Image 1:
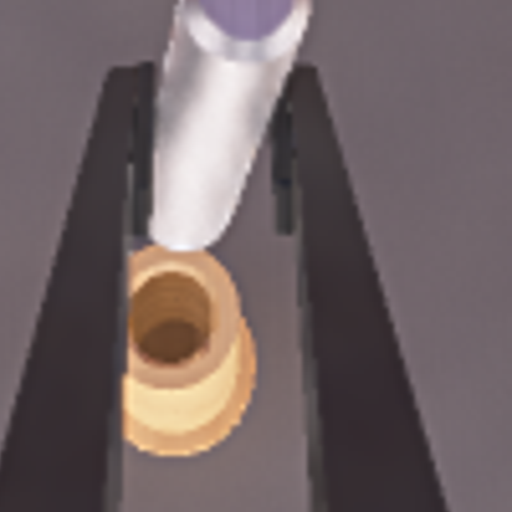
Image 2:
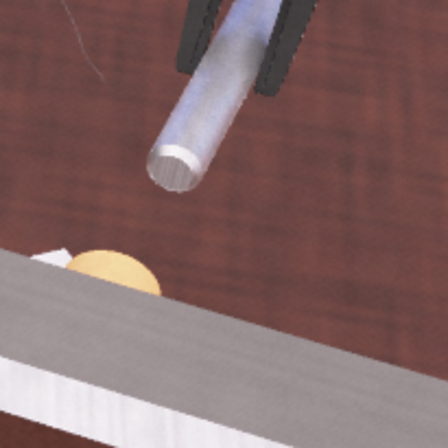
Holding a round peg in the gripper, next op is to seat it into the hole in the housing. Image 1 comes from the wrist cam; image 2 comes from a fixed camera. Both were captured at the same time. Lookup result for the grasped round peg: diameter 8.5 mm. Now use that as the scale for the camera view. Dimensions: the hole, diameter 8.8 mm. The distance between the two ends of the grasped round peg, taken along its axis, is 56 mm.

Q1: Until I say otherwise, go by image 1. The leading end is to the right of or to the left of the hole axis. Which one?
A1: right

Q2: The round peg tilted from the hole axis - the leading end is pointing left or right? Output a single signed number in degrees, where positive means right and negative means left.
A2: -5

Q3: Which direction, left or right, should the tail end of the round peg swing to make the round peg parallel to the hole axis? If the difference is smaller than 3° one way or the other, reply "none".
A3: left

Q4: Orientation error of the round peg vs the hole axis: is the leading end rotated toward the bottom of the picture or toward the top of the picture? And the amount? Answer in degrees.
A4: 1° up

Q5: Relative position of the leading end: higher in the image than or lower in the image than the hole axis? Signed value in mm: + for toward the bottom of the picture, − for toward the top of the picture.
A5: -2.7

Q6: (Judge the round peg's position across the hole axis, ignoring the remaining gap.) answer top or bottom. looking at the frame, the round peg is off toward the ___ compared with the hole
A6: top

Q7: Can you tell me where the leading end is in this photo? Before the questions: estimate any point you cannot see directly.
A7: (184, 204)

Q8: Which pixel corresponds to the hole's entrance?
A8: (170, 314)

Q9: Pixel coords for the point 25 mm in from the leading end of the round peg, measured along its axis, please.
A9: (207, 126)

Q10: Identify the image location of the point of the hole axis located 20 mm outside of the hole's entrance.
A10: (166, 268)

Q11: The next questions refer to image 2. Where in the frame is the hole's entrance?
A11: (109, 290)

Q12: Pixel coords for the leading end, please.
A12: (171, 172)

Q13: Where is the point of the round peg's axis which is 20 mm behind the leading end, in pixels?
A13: (212, 97)

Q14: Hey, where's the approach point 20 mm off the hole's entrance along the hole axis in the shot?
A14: (143, 205)

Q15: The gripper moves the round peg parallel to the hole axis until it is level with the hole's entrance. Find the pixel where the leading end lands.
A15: (119, 308)

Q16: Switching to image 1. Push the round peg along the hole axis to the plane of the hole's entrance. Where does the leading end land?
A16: (188, 287)
